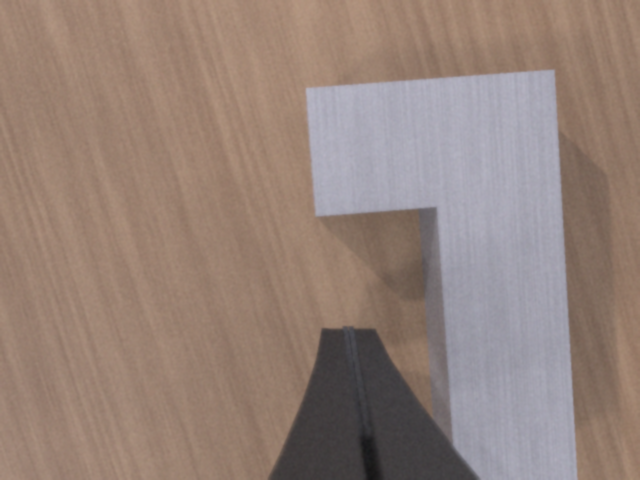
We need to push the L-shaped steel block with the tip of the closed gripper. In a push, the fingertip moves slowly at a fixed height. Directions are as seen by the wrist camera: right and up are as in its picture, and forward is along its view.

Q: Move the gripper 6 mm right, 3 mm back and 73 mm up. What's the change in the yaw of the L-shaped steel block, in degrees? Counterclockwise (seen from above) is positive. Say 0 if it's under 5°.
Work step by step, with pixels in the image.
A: The push goes from (346, 350) to (372, 56).
In the image, it goes mostly up.
The center of mass is at (462, 254).
The push's line passes left of the center of mass.
Pushing up, left of the center of mass, turns it clockwise.
Answer: -39

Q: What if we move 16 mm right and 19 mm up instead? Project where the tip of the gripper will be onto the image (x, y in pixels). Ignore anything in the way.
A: (410, 274)

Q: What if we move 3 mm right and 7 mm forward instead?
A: (357, 344)
